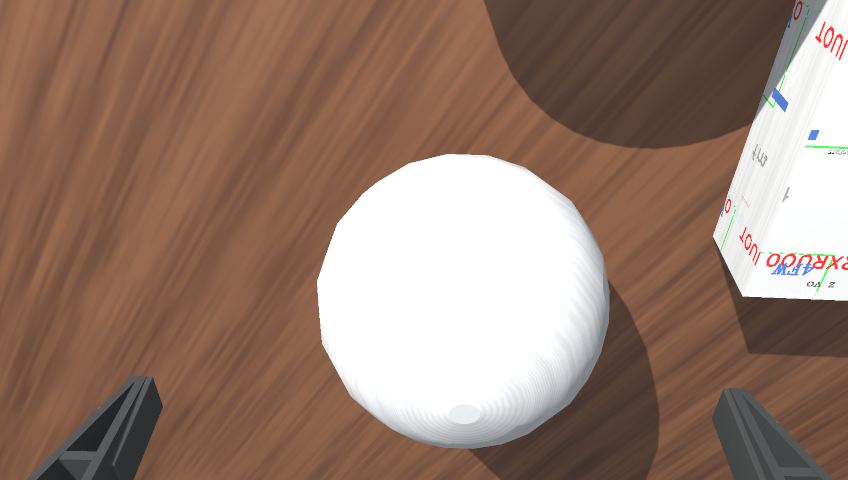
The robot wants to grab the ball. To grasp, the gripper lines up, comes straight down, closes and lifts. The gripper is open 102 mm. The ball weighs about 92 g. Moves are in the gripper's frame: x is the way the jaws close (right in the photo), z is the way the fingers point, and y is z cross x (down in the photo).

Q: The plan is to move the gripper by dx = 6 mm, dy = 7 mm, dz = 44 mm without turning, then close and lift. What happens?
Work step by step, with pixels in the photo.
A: Open fingertips: (251, 268) and (678, 275)
Their height above the table: 26 mm
Way in: clear.
The fingers overlap it by 41 mm from their tips.
Width at the pads: 65 mm
Once gripped, the pads press on it head-on.
Weight: about 92 g
Center of mass: (461, 298), 3 mm horizontally from the middle of where it's gripped
The pads can hold that.
Answer: It's held firmly, and lifts cleanly.

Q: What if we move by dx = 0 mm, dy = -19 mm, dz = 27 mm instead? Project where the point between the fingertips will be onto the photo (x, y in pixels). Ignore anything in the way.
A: (438, 227)

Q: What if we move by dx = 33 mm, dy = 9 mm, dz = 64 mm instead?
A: (565, 230)

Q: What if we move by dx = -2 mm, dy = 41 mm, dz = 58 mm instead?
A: (430, 331)

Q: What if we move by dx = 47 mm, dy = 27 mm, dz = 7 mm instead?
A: (654, 458)

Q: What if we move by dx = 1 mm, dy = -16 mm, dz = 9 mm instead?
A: (443, 300)

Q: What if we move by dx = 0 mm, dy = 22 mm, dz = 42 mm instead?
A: (436, 322)

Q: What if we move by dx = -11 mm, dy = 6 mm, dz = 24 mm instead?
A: (386, 328)
